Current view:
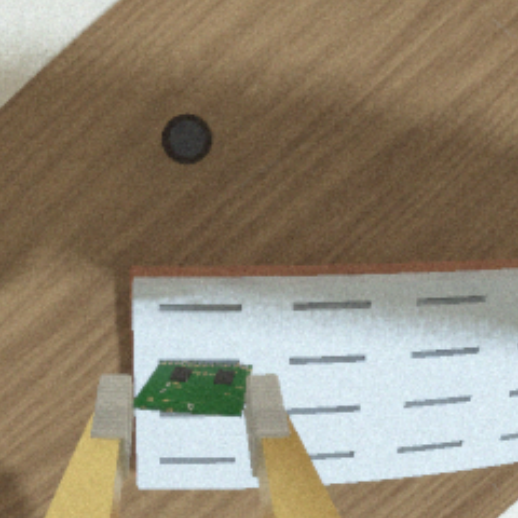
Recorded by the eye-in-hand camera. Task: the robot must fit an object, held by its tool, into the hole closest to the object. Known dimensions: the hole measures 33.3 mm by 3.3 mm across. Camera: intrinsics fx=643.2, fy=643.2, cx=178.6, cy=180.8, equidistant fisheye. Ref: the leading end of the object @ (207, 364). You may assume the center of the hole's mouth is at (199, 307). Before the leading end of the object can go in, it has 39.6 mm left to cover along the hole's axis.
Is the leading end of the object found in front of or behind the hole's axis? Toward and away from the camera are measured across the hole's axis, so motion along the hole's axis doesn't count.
behind
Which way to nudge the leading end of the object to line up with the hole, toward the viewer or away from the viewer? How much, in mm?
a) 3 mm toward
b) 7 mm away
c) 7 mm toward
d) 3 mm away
c
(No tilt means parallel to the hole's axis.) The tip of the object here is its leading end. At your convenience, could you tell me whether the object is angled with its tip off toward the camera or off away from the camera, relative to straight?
Away
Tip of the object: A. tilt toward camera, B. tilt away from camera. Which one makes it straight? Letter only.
A
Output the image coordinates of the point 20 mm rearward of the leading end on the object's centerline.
(198, 383)
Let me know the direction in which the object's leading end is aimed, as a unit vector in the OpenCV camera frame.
[0.18, -0.04, 0.98]
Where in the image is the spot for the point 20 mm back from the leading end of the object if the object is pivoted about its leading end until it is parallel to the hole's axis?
(209, 390)
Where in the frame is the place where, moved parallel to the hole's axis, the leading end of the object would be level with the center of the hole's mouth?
(202, 323)
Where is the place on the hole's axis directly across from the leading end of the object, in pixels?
(203, 346)
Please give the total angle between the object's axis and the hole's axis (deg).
12
